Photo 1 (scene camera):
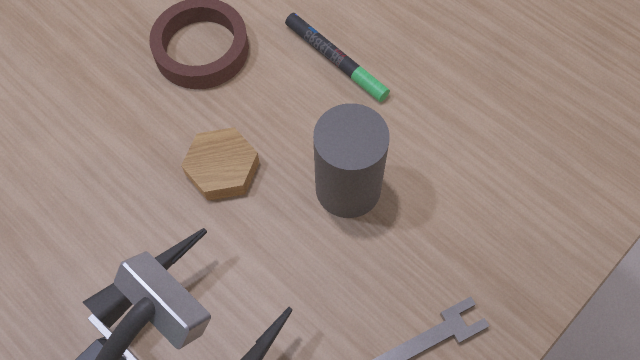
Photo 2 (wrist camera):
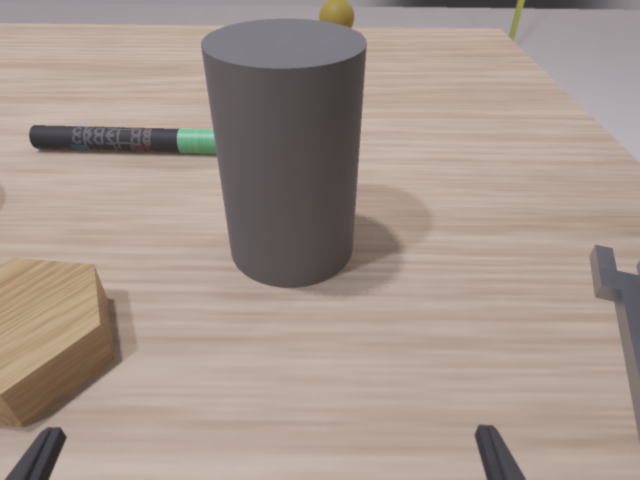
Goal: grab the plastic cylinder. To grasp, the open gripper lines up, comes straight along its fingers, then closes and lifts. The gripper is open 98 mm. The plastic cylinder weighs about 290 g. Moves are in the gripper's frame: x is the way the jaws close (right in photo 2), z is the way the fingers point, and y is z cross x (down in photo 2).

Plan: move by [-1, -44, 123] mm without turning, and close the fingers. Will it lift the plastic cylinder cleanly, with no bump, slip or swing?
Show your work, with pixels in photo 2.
Open fingertips: [156, 67] and [412, 68]
Their height above the table: 96 mm
Way in: clear.
The fingers overlap it by 23 mm from their tips.
Width at the pads: 60 mm
Once gripped, the pads press on it about 20° from head-on.
Weight: about 290 g
Center of mass: [288, 158]
The pads can hold that.
Answer: Yes.

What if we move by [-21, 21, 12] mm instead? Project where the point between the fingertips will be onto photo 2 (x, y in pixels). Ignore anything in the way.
[204, 429]

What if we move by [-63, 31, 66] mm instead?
[125, 312]
